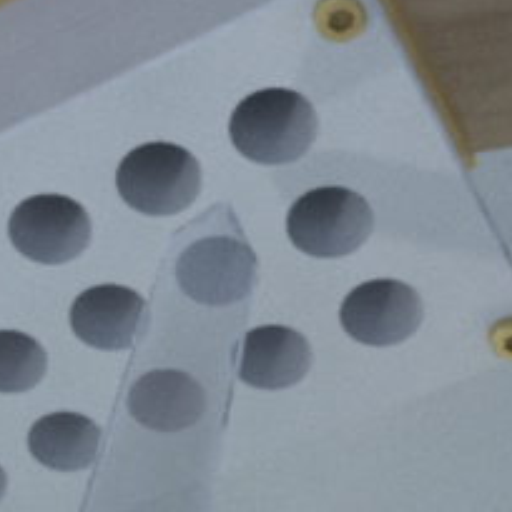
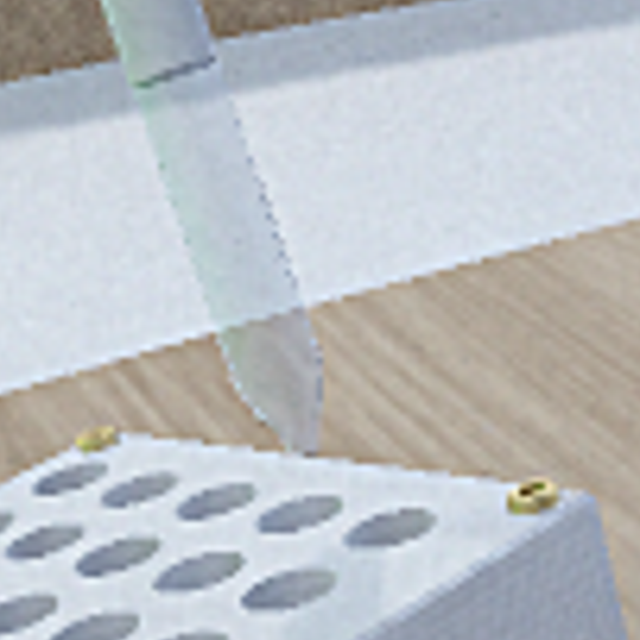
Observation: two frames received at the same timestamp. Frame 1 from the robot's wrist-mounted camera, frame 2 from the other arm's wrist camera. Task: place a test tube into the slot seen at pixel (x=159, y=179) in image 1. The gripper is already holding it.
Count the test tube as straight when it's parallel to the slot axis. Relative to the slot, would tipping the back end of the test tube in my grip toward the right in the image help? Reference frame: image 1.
Yes
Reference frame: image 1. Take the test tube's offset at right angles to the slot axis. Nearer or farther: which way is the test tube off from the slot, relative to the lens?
Nearer
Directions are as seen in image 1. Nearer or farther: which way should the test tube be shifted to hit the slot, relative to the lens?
Farther
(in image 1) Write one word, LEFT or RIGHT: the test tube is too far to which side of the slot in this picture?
RIGHT
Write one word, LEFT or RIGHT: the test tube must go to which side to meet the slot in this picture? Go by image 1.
LEFT
